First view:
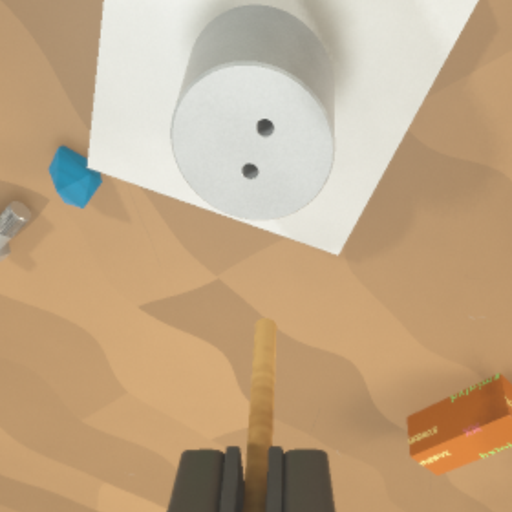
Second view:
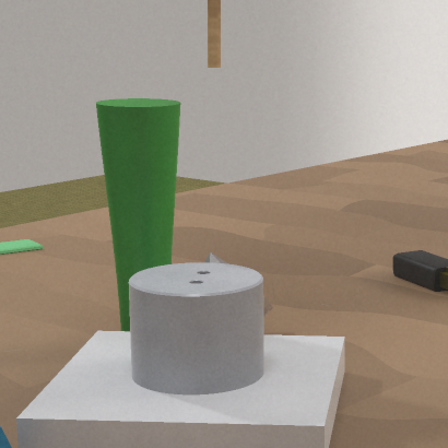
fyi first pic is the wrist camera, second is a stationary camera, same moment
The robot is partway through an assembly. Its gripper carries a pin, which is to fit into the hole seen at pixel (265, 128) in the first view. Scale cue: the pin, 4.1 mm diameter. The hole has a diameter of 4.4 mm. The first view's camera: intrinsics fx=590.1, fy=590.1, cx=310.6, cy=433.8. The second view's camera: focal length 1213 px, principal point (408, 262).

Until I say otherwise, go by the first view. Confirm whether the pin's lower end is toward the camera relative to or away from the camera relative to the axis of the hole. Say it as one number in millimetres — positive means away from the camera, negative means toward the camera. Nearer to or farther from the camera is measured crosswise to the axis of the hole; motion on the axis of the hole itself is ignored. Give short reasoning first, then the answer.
The first view: leading end at (265, 326), hole at (265, 128)
The second view: leading end at (214, 67), hole at (203, 272)
Let g be the gap along the axis, d the offset away from the first view's camera, and s the offset to the right in the first view
s ≈ 4.4 mm
In the first view it looks 33.4 mm out along the axis: 0.48 g + 0.88 d - 0.02 s = 33.4
In the second view it looks 63.8 mm out along the axis: 0.97 g - 0.24 d + 0.01 s = 63.8
Solving: g = 66.2 mm, d = 1.9 mm
Answer: +1.9
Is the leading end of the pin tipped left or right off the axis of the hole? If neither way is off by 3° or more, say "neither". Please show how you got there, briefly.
Leading end at (265, 326)
30 mm back along its center line: (259, 452)
If it were straight, that would be at (254, 459)
The difference has a component of 3.5 px right
At about 6.24 px/mm, that's 3.5 / 6.24 = 0.6 mm
Its back end leans asin(0.6 / 30) = 1° that way, so its leading end points left
Answer: neither
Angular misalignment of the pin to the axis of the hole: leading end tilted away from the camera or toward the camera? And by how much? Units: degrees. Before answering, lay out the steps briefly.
If it were straight, the pin would be seen about 45° from end-on
It's seen about 41° from end-on
Its back end leans 45 - 41 = 4° toward the camera, so its leading end points away from the camera
Answer: 4° away
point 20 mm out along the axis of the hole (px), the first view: (259, 174)
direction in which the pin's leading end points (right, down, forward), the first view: [-0.01, -0.78, 0.62]
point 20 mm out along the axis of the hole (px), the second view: (202, 212)
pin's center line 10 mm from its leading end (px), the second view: (214, 35)
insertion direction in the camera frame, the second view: [-0.02, 0.97, 0.23]
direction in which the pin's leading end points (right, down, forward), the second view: [-0.02, 0.99, 0.15]
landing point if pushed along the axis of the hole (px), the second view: (217, 273)
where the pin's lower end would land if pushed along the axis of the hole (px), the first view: (281, 139)
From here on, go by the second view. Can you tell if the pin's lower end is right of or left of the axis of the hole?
right
